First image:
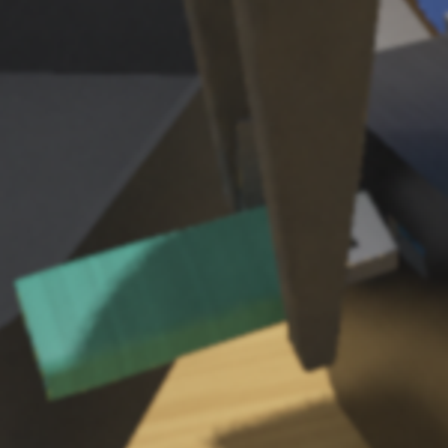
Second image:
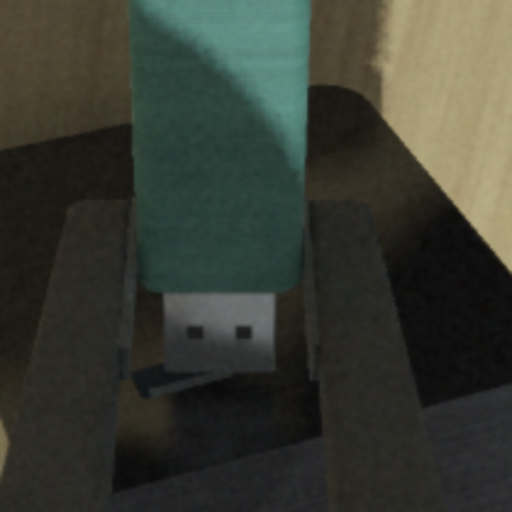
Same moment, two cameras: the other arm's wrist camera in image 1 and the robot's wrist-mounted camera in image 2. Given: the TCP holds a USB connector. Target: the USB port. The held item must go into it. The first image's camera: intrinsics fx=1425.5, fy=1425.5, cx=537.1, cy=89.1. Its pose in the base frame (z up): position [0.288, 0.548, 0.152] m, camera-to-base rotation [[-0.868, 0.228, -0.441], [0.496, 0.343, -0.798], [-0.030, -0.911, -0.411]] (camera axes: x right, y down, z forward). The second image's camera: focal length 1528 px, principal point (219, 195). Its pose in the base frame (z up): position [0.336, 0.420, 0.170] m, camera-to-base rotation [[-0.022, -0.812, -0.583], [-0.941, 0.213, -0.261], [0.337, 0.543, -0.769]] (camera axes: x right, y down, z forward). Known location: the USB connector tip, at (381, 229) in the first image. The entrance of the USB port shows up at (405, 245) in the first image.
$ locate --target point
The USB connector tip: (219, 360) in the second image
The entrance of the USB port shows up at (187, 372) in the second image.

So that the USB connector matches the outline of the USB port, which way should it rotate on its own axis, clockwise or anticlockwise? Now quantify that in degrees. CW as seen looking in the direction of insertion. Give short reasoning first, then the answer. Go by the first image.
Across its tip, its midline runs from (365, 201) to (398, 258)
Matched to the USB port, that would run from (366, 211) to (397, 247)
So it's rolled about 20° clockwise
=> anticlockwise, 20 degrees
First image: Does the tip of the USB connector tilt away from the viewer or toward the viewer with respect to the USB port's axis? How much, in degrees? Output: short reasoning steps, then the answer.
Tip at (381, 229)
30 mm back along its center line: (177, 293)
If it were straight, that would be at (178, 289)
The difference has a component of 2.4 px away from the viewer
At about 1.4 px/mm, that's 2.4 / 1.4 = 1.7 mm
Its back end leans asin(1.7 / 30) = 3° that way, so its tip points toward the viewer
=> toward, 3 degrees
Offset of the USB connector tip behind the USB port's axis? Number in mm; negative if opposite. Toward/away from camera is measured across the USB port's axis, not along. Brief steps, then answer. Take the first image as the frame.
The first image: tip at (381, 229), USB port at (405, 245)
The second image: tip at (219, 360), USB port at (187, 372)
Let g be the gap along the axis, d the offset away from the first image's camera, and s the offset downward in the first image
s ≈ -3.2 mm
In the first image it looks 2.7 mm out along the axis: 0.94 g + 0.33 d = 2.7
In the second image it looks 3.6 mm across the axis (right is positive): 0.66 d - 0.75 s = 3.6
Solving: g = 2.2 mm, d = 1.8 mm
=> 1.8
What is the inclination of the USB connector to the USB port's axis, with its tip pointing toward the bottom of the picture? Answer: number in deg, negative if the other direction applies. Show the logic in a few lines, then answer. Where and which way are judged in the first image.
Tip at (381, 229)
30 mm back along its center line: (177, 293)
If it were straight, that would be at (178, 289)
The difference has a component of 3.7 px toward the bottom of the picture
At about 7.38 px/mm, that's 3.7 / 7.38 = 0.5 mm
Its back end leans asin(0.5 / 30) = 1° that way, so its tip points toward the top of the picture
=> -1
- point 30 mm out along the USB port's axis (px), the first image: (203, 306)
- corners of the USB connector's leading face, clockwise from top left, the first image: (366, 190), (398, 248), (397, 269), (365, 211)
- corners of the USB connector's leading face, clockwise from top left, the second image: (166, 348), (272, 348), (274, 373), (164, 373)
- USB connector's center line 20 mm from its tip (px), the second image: (219, 209)
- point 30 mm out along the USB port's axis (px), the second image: (177, 150)
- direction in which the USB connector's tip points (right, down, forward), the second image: [0.00, 0.84, 0.54]
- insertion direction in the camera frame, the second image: [0.02, 0.81, 0.58]
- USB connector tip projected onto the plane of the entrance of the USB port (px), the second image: (219, 375)
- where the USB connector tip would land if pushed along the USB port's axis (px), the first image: (395, 225)
